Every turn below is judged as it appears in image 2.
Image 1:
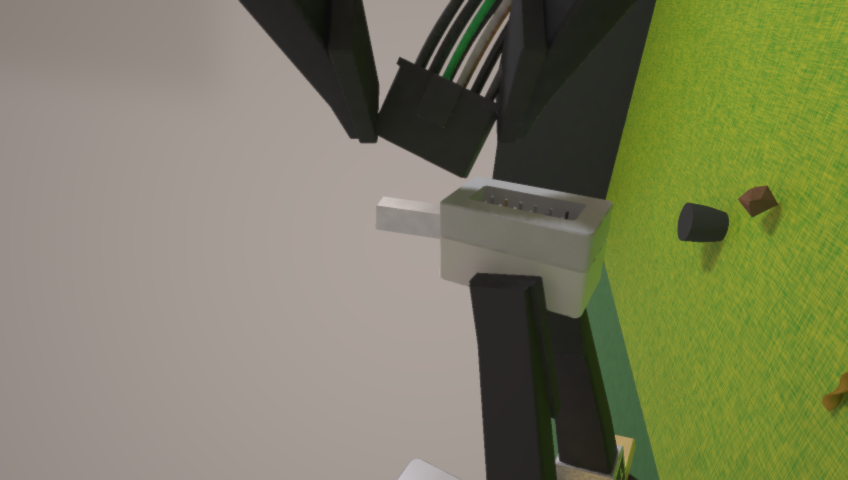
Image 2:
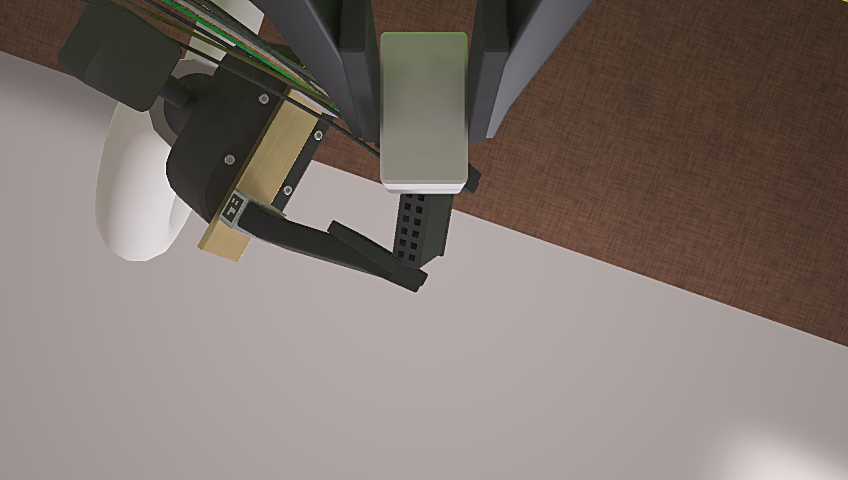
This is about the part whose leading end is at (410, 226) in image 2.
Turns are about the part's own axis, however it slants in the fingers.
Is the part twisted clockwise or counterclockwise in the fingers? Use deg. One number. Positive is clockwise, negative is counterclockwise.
-12
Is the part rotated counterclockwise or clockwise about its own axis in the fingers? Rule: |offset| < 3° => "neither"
counterclockwise
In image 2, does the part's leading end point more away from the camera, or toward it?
toward
